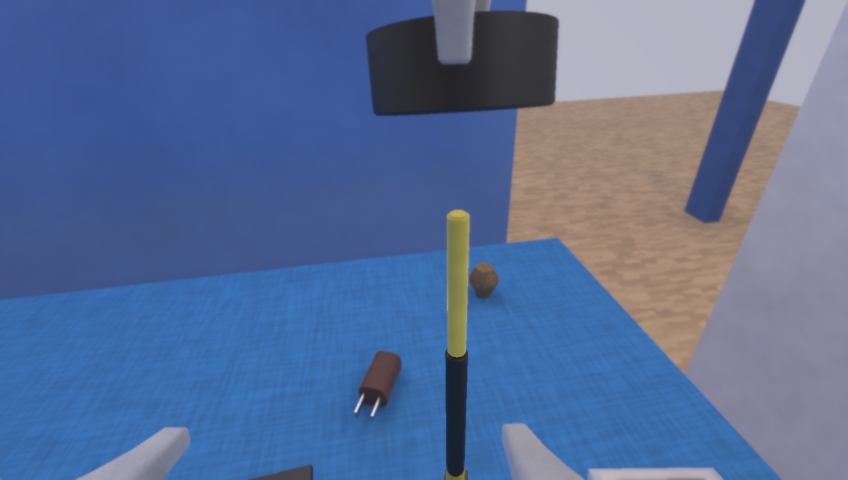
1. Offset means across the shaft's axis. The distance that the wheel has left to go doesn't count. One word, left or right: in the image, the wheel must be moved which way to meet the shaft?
left
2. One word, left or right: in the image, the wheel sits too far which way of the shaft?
right
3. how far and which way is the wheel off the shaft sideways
0.7 mm right
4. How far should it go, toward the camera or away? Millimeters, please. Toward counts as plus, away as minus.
-3.7 mm
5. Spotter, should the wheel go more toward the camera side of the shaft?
No
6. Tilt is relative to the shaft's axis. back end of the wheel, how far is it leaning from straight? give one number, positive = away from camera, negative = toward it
+10.8°
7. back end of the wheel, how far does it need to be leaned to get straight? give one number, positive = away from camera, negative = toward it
-10.8°
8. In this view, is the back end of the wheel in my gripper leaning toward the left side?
Yes
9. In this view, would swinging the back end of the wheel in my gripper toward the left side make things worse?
Yes
